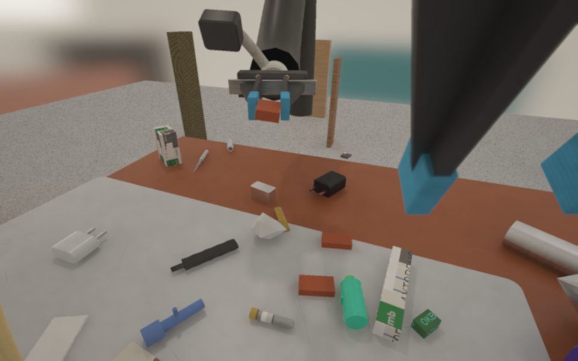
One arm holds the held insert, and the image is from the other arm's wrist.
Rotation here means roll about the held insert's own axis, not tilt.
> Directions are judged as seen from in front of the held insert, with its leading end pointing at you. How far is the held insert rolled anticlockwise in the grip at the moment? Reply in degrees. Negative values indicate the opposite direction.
-8

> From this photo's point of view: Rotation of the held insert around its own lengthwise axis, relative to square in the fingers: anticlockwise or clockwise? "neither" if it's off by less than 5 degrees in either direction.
Clockwise

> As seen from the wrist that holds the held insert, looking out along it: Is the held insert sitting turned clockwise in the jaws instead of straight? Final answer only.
No
